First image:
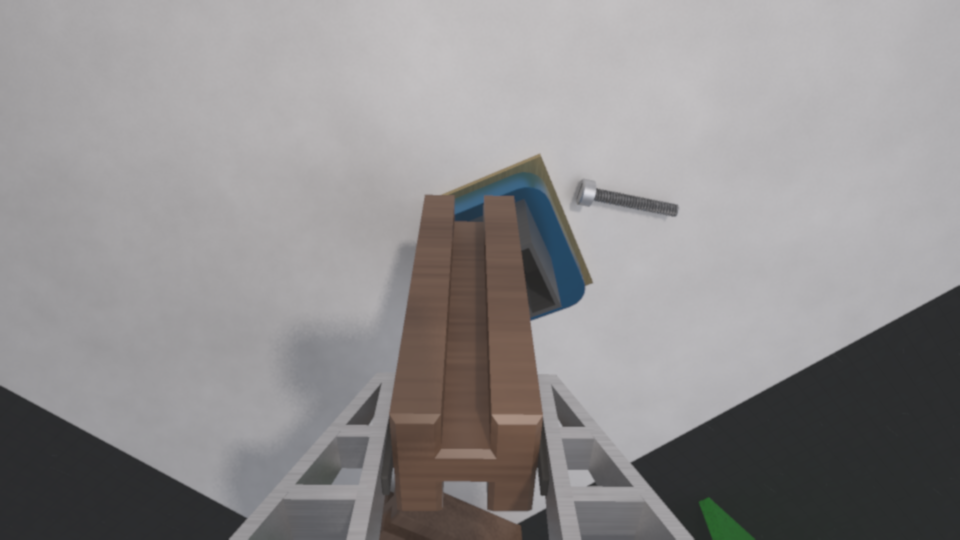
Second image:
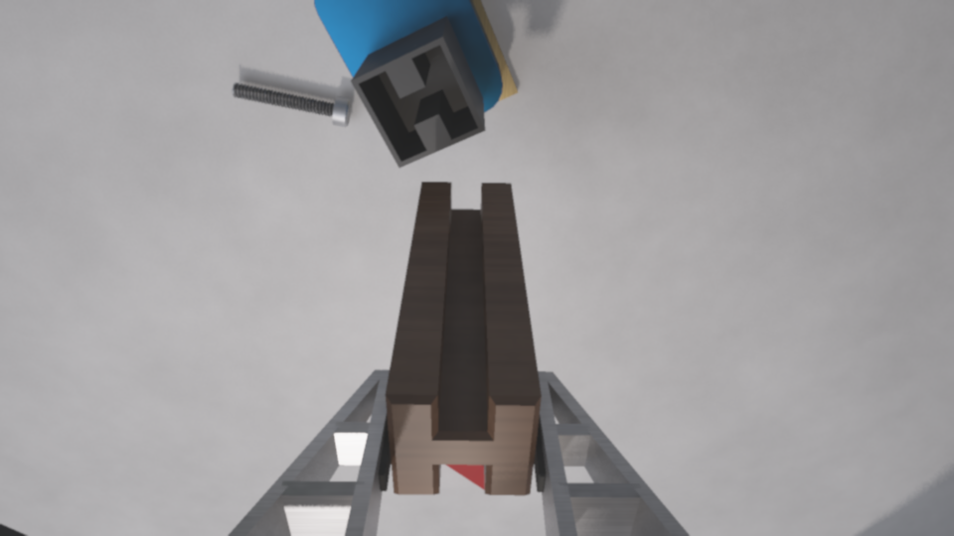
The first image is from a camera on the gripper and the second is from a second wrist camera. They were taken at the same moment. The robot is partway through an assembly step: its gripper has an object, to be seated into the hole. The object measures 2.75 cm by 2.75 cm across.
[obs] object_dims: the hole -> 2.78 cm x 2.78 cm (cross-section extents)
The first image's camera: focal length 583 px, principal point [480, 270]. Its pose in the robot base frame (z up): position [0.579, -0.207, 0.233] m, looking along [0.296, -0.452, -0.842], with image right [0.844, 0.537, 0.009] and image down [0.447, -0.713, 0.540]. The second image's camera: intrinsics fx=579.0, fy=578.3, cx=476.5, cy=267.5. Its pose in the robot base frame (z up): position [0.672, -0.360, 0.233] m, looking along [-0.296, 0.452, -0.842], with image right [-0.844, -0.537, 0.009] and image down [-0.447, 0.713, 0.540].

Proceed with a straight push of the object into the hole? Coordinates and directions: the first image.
Not yet. Twist the object 25.4° counterclockwise, as seen from its rear end. Move the object 13 mm right and 33 mm to the far side. Then push it straight in.
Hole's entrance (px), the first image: [508, 290]
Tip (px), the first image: [468, 232]
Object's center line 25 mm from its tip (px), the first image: [468, 274]
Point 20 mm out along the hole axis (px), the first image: [510, 323]
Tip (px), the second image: [466, 220]
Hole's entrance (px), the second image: [419, 106]
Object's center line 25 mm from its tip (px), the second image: [465, 261]
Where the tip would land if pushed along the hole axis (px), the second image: [466, 200]
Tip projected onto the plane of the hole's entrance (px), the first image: [469, 212]
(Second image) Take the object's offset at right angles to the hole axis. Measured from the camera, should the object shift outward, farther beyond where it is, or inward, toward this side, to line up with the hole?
Inward
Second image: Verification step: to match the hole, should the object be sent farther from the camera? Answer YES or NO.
NO
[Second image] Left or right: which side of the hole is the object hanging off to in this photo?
right
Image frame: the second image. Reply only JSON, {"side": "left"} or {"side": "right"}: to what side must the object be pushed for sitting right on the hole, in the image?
{"side": "left"}
